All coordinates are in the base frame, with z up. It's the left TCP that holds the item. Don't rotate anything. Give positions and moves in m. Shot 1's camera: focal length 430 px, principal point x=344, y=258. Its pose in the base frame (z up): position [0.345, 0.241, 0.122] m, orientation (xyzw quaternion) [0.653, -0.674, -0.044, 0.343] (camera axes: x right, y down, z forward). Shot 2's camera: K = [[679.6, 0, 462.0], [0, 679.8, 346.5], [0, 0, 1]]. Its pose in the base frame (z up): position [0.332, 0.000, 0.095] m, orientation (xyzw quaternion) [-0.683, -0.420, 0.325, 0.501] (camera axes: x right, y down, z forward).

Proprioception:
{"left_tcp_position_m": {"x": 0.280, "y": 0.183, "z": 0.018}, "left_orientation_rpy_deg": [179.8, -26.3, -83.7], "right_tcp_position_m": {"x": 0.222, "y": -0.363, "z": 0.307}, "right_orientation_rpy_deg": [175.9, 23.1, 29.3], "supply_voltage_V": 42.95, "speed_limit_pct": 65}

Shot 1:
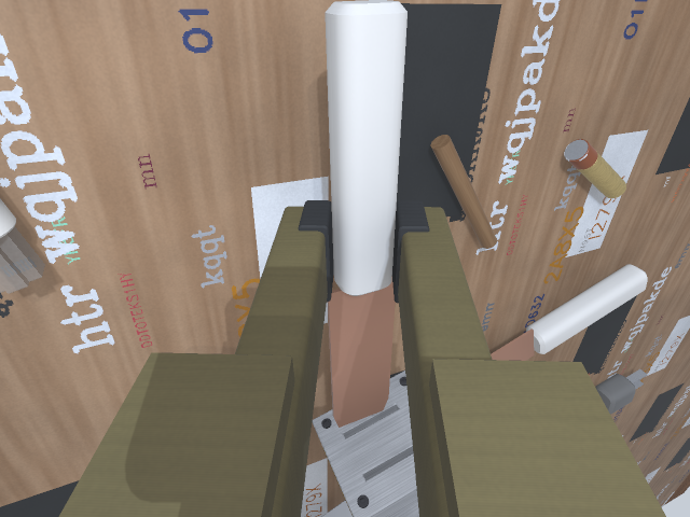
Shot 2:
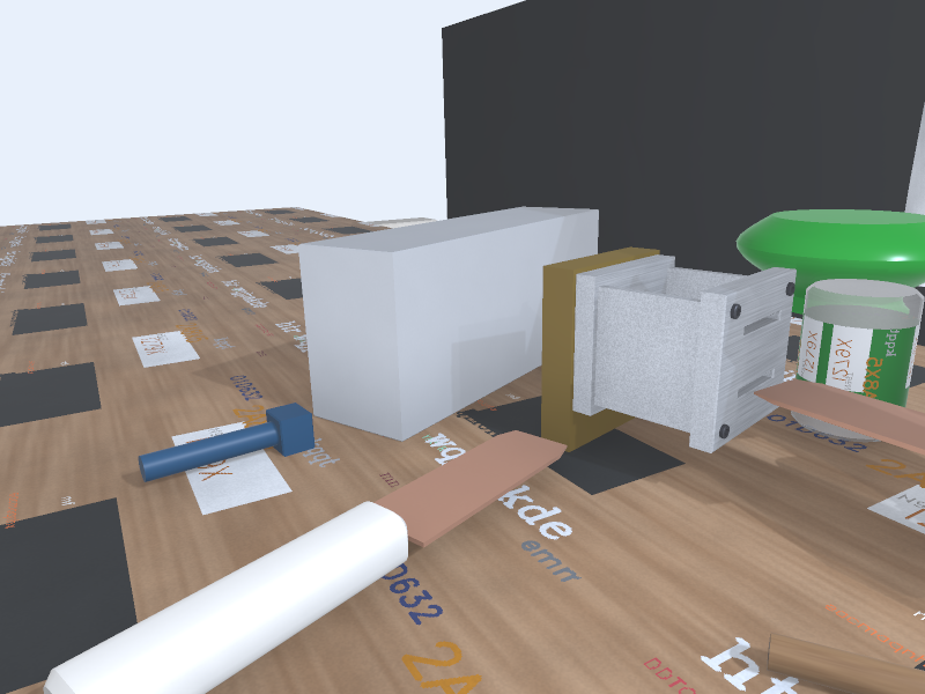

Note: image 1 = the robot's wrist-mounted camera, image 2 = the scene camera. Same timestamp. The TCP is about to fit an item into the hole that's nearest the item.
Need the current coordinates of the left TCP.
{"x": 0.280, "y": 0.183, "z": 0.018}
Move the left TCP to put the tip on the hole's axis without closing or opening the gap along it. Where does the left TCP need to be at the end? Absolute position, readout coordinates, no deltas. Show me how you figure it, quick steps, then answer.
Now at {"x": 0.280, "y": 0.183, "z": 0.018}
Move by {"x": 0.001, "y": -0.003, "z": 0.001}
x: 0.280 + 0.001 = 0.281
y: 0.183 - 0.003 = 0.180
z: 0.018 + 0.001 = 0.019
Final answer: {"x": 0.281, "y": 0.180, "z": 0.019}
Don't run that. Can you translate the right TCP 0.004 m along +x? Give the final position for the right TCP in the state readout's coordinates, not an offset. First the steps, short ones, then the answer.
Now at {"x": 0.222, "y": -0.363, "z": 0.307}
Move by {"x": 0.004, "y": 0.000, "z": 0.000}
x: 0.222 + 0.004 = 0.226
y: -0.363 + 0.000 = -0.363
z: 0.307 + 0.000 = 0.307
Final answer: {"x": 0.226, "y": -0.363, "z": 0.307}
